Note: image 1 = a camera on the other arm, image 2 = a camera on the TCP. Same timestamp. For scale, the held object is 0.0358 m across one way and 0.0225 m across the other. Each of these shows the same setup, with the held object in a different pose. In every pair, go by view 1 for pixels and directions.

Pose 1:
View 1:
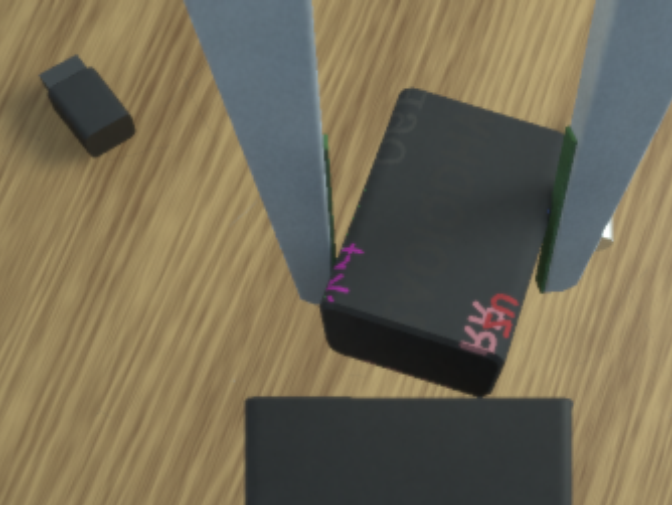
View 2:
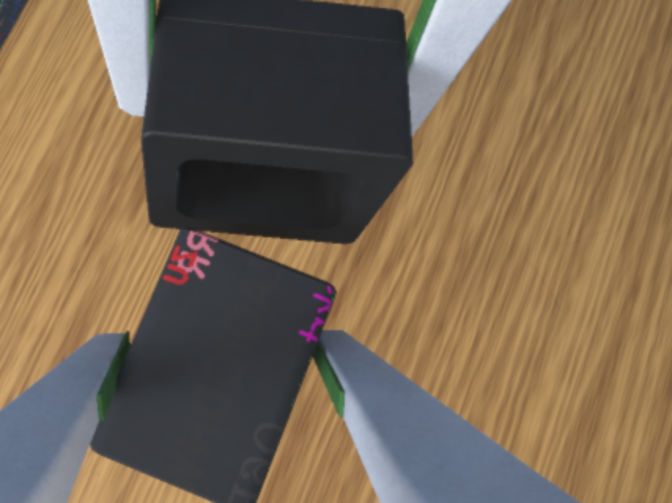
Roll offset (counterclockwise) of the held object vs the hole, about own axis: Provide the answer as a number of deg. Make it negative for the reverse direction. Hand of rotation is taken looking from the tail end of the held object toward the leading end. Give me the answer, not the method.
0.2
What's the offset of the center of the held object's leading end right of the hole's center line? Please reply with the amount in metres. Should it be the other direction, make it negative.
0.000
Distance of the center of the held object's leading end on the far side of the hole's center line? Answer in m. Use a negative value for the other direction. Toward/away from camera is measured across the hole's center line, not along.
0.009

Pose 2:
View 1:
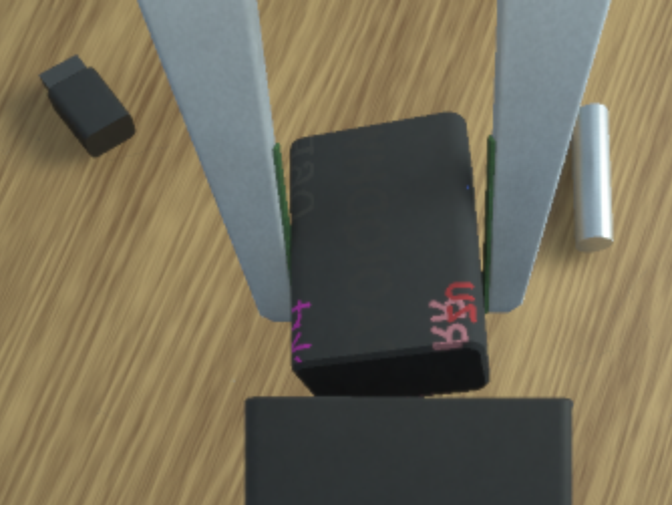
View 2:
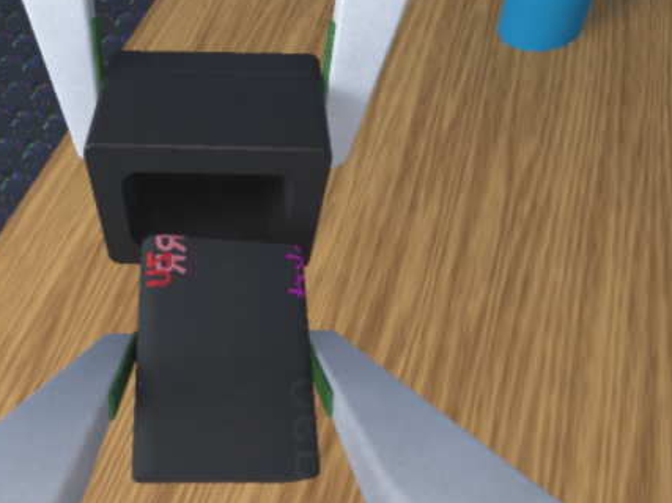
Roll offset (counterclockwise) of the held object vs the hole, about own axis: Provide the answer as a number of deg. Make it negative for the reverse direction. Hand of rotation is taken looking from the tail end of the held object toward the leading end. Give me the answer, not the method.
-10.0
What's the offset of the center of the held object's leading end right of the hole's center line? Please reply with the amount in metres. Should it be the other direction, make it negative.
-0.003
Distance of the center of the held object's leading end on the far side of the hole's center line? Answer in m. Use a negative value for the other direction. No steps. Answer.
0.008

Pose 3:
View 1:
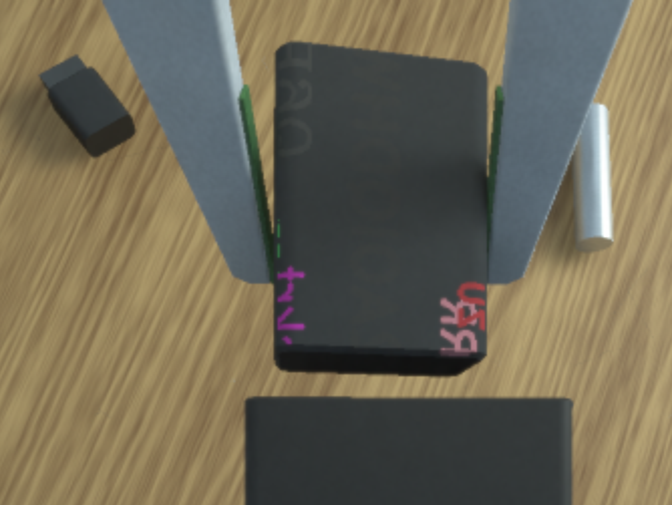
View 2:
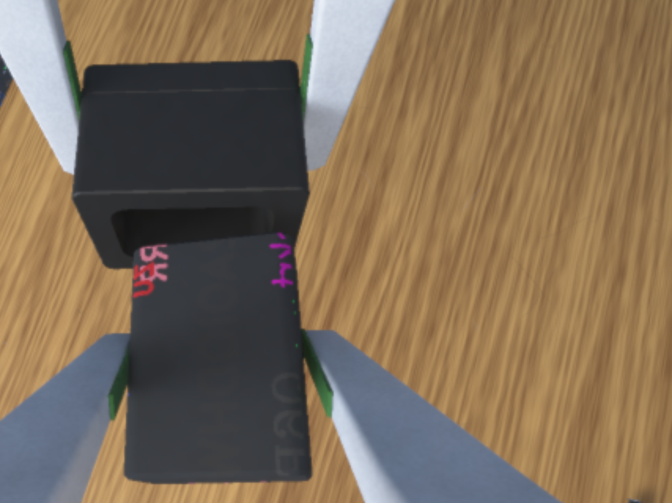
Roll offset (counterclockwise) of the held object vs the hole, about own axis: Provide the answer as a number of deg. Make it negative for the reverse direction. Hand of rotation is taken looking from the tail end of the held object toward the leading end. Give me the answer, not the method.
10.4
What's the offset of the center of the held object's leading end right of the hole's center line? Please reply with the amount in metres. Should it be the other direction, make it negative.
-0.006
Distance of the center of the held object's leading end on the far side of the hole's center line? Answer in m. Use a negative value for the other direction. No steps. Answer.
-0.002
